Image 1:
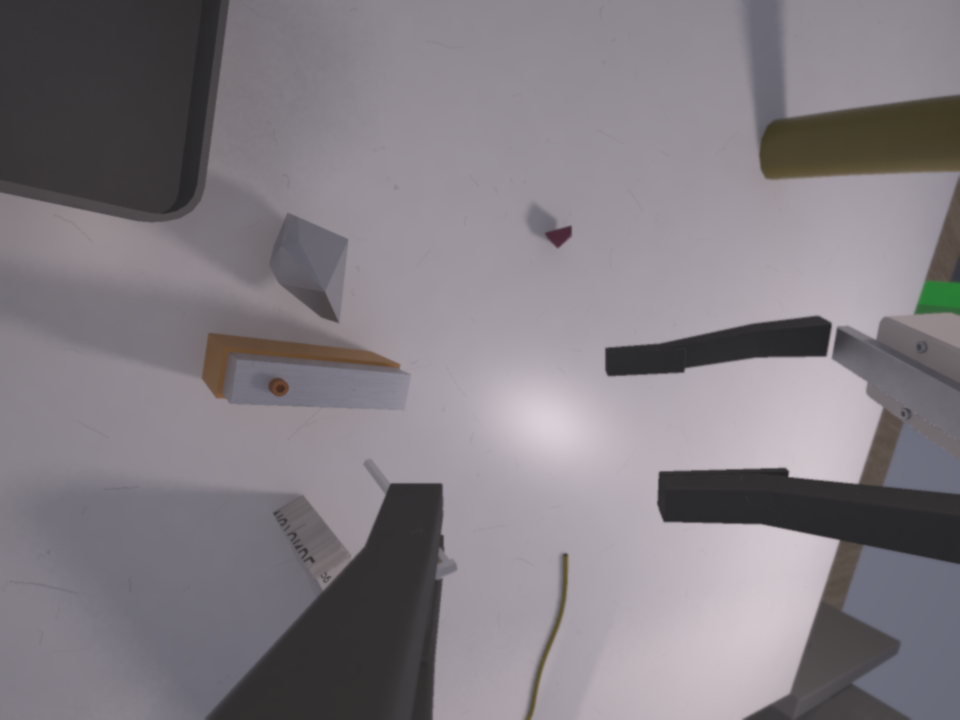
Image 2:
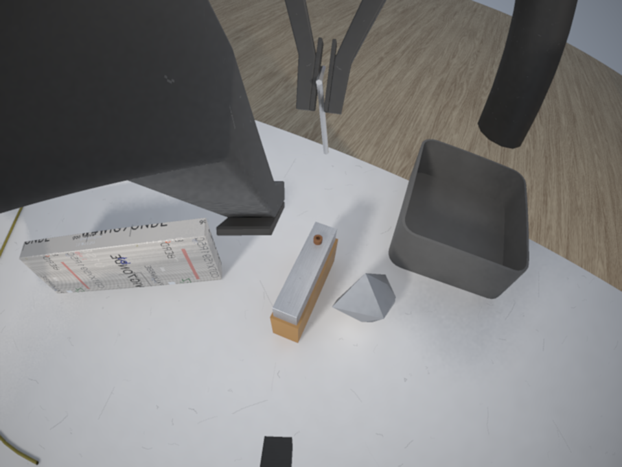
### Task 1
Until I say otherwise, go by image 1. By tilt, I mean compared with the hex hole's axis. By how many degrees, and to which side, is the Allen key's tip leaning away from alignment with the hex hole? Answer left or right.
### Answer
3 degrees, right

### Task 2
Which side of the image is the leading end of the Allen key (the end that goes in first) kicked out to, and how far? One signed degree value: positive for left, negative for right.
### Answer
-3°

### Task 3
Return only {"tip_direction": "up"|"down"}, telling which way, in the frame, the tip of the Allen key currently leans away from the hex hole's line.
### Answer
{"tip_direction": "up"}

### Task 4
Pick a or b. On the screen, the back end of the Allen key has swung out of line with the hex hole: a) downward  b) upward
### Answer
a

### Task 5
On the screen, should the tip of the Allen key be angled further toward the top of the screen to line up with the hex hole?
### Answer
No
